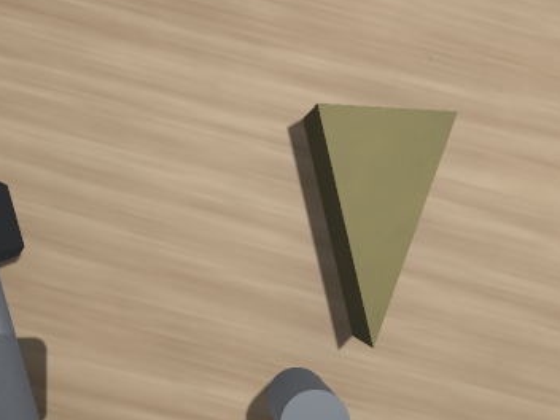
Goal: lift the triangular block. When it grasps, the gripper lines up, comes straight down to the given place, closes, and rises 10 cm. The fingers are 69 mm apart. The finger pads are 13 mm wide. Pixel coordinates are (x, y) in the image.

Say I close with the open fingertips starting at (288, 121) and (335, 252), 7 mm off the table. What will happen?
A finger hits the triangular block on the way in.
